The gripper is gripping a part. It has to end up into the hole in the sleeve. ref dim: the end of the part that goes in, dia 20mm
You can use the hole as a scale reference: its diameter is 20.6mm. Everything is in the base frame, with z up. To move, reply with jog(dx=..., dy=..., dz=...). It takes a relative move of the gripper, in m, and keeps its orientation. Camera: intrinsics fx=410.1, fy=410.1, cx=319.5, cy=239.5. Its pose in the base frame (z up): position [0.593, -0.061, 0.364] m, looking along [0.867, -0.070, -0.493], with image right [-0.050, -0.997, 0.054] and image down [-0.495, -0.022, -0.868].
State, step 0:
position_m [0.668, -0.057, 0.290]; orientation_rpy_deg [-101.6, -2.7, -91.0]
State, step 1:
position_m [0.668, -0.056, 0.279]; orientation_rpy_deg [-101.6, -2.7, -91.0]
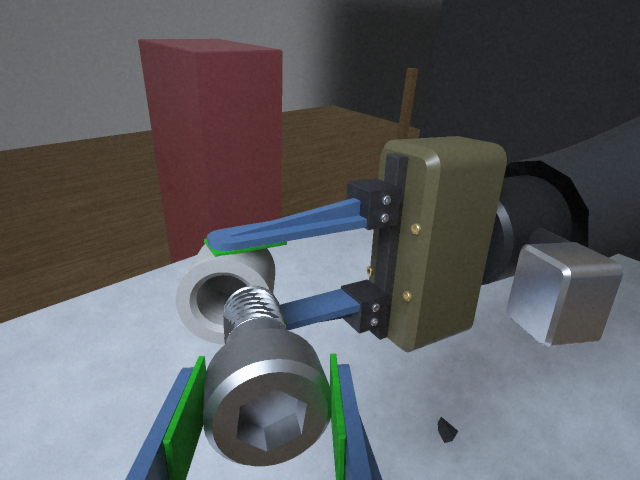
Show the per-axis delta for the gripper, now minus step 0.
[0.000, 0.001, -0.011]

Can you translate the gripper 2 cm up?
jog(dx=0.000, dy=0.000, dz=0.020)

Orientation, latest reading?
[-101.6, -2.7, -91.0]

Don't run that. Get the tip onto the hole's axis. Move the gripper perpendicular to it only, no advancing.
jog(dx=0.000, dy=0.010, dz=0.000)
